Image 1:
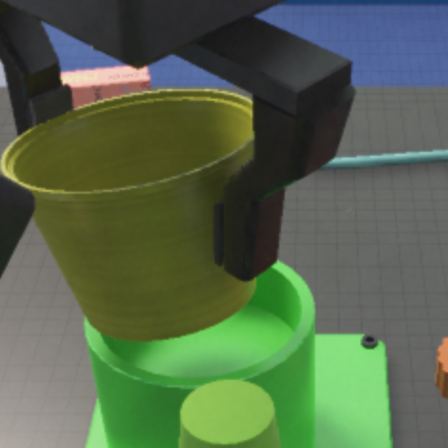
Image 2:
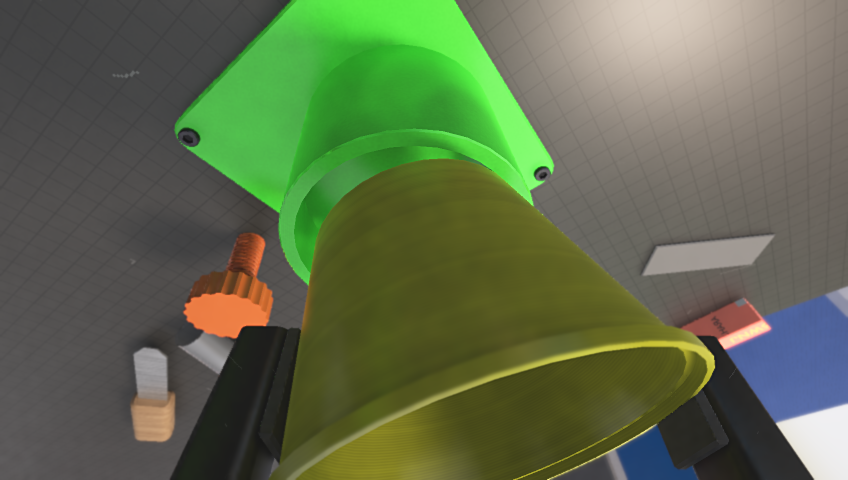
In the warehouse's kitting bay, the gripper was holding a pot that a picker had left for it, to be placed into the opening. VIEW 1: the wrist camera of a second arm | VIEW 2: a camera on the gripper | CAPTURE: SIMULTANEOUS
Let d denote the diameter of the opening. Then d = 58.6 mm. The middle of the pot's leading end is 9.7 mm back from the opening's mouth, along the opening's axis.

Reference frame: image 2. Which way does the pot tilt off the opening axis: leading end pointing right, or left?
Left
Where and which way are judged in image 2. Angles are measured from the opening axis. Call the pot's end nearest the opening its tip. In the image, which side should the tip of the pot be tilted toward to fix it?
Right
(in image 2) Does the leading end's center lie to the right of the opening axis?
Yes
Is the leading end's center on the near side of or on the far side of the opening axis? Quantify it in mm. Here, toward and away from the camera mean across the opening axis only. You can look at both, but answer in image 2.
8.3 mm to the near side
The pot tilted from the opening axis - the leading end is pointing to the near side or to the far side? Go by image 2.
Near side
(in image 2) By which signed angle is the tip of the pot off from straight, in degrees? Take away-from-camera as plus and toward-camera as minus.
-2°
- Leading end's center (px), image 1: [170, 294]
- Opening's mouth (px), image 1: [200, 310]
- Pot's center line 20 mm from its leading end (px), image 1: [155, 229]
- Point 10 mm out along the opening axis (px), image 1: [197, 281]
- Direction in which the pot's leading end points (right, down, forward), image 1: [0.12, 0.81, 0.57]
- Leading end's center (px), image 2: [421, 247]
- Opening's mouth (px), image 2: [409, 243]
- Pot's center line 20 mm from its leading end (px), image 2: [447, 319]
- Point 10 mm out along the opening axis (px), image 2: [412, 272]
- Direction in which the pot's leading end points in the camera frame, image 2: [-0.26, -0.70, 0.67]
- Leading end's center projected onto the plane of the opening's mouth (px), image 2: [418, 219]
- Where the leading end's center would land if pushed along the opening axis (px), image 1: [174, 321]
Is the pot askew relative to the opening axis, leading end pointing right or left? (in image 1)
Right
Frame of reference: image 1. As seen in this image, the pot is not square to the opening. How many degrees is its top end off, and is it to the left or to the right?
6 degrees, to the left
